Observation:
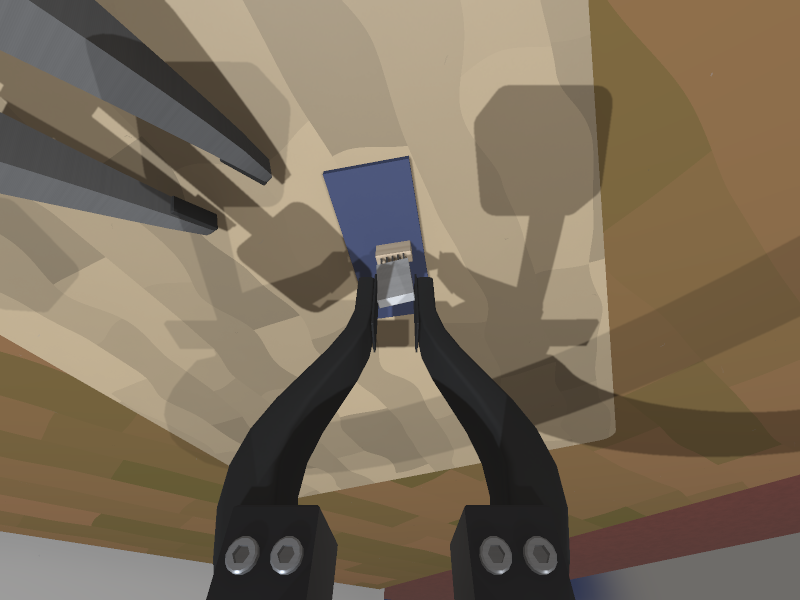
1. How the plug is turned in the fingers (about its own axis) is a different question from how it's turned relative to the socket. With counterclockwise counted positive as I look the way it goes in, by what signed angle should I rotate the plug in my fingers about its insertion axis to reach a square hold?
-13°
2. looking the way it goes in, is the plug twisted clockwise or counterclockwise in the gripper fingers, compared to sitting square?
counterclockwise
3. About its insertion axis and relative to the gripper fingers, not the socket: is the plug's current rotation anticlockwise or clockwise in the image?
anticlockwise
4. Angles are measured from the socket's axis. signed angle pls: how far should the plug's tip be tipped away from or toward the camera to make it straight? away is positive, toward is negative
-9°
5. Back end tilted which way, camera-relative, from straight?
Toward the camera.
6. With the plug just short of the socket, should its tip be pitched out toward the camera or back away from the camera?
Out toward the camera
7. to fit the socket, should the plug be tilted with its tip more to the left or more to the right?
right
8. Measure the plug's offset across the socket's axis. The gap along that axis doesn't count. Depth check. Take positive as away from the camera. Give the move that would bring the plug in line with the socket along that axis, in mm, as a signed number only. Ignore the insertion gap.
+2
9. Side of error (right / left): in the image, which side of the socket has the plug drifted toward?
Left
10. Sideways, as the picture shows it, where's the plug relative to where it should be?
Too far left
